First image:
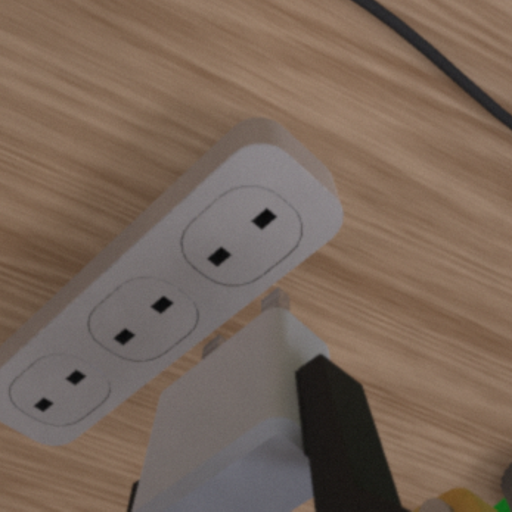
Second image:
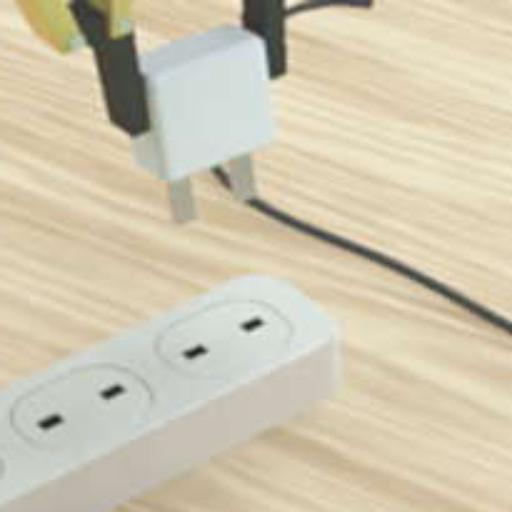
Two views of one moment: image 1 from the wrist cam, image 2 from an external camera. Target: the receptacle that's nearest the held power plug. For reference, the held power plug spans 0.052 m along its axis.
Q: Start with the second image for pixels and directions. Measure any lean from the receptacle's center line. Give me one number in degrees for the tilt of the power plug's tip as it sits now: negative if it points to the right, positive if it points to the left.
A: -2°

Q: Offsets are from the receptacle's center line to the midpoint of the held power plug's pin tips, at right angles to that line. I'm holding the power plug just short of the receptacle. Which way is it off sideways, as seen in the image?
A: Right.

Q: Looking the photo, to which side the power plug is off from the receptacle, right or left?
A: Right

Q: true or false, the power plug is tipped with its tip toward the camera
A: true

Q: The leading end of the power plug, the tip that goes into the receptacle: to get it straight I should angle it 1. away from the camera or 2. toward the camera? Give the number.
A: 1

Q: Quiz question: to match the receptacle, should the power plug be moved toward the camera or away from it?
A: Toward it

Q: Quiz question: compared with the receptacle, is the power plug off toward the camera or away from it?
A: Away from it
